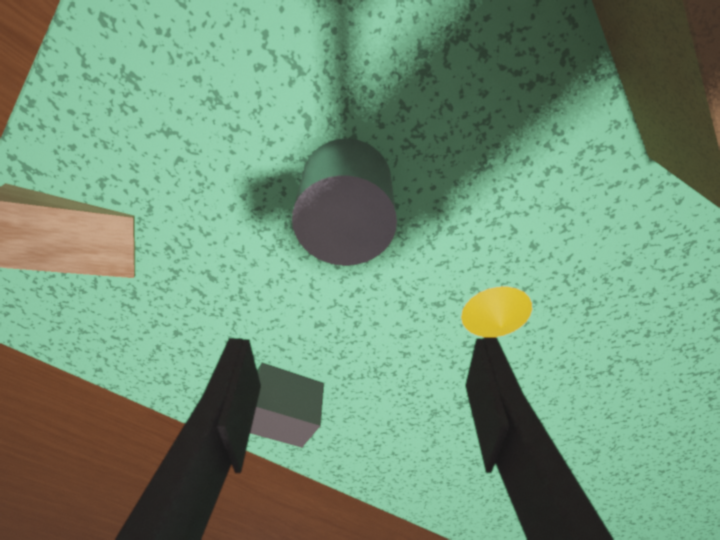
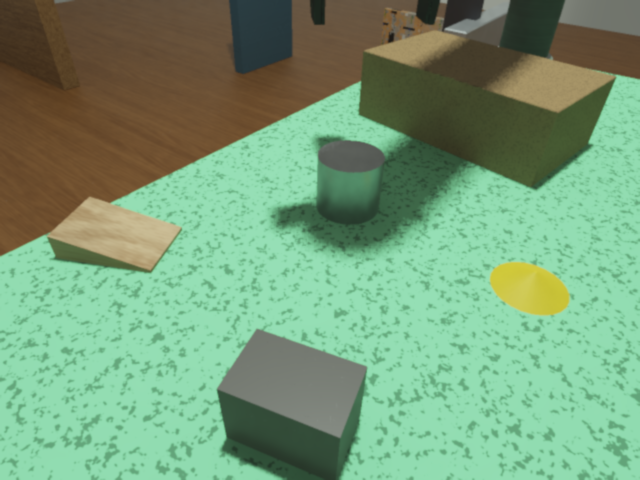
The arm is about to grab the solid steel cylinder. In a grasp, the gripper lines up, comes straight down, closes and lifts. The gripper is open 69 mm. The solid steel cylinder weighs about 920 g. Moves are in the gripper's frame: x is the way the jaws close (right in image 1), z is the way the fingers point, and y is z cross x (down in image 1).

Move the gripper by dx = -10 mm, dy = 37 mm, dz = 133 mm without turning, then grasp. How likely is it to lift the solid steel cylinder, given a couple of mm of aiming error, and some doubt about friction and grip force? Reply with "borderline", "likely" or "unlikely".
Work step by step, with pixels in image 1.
Open fingertips: (291, 236) and (400, 235)
Their height above the table: 17 mm
Way in: clear.
The fingers overlap it by 33 mm from their tips.
They meet a corner or a slope.
That's too steep for friction to hold.
Answer: unlikely
